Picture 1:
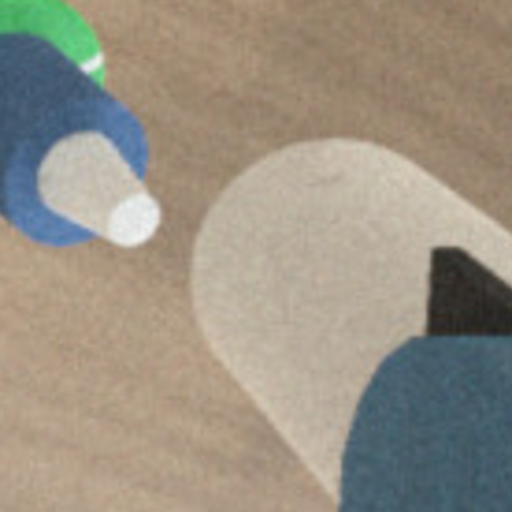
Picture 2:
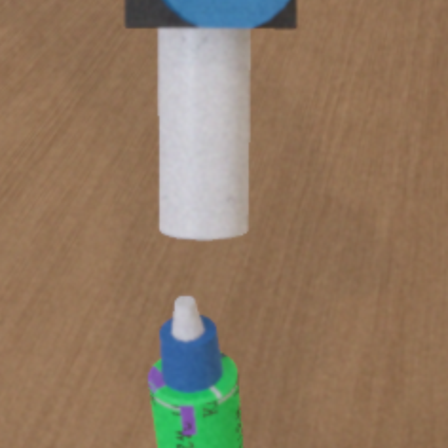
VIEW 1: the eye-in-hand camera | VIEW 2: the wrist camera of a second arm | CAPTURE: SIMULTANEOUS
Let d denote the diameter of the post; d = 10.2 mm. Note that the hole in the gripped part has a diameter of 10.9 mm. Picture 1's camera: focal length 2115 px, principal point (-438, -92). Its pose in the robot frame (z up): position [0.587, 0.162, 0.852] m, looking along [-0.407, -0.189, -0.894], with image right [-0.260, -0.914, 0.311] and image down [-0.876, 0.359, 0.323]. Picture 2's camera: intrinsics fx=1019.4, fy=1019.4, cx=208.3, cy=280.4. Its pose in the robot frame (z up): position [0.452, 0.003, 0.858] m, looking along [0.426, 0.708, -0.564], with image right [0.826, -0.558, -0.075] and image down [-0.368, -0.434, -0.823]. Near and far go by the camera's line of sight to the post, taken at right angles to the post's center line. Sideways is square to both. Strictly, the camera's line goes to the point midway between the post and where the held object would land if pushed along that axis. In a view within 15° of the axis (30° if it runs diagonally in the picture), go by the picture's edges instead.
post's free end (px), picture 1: (134, 220)
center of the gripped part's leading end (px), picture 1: (324, 269)
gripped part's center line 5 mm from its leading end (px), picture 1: (363, 306)
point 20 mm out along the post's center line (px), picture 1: (375, 419)
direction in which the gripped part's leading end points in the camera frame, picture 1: [0.00, -0.17, 0.99]
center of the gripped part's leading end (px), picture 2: (204, 231)
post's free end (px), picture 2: (184, 301)
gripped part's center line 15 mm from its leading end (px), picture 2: (204, 130)
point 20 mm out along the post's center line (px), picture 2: (172, 190)
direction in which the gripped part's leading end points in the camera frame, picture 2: [0.00, 0.97, 0.24]
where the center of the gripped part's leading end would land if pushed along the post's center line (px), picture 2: (210, 302)
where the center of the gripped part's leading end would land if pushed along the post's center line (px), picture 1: (171, 153)
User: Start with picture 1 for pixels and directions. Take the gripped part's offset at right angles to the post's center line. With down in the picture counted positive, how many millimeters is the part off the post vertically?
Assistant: -4 mm
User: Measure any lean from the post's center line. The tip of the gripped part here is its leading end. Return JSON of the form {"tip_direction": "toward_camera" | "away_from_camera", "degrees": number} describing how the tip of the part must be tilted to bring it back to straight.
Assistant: {"tip_direction": "toward_camera", "degrees": 20}
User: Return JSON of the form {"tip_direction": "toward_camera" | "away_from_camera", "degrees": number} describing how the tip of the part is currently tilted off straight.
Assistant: {"tip_direction": "away_from_camera", "degrees": 20}
